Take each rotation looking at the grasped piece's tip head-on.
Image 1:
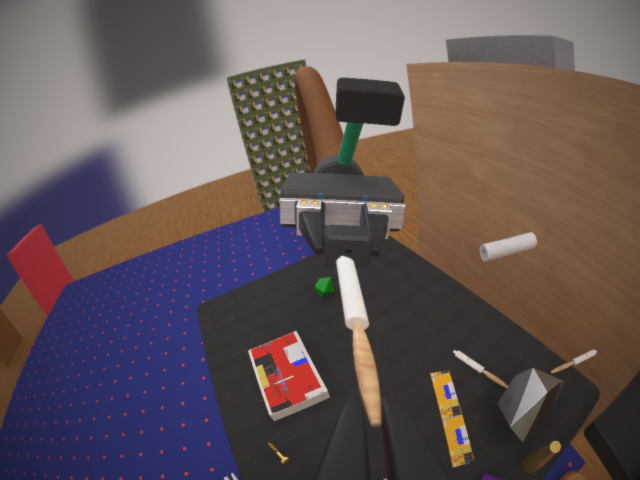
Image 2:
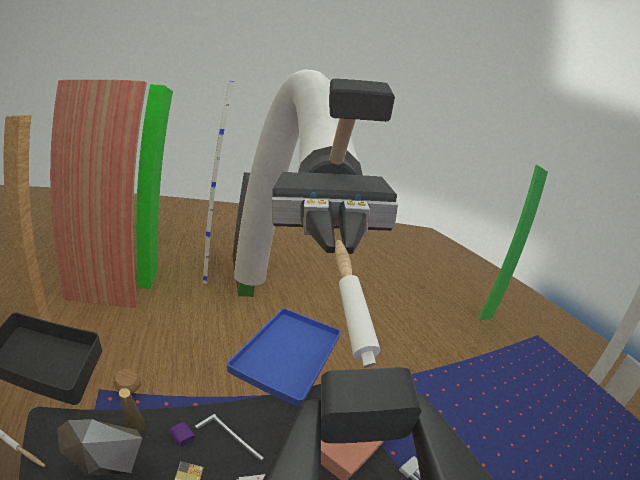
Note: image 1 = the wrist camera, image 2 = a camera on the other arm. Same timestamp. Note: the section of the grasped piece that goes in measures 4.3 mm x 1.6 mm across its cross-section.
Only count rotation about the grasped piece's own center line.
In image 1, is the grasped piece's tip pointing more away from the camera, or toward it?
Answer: away

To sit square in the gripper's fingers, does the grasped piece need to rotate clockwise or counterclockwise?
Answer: clockwise

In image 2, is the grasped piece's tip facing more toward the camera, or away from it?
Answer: toward
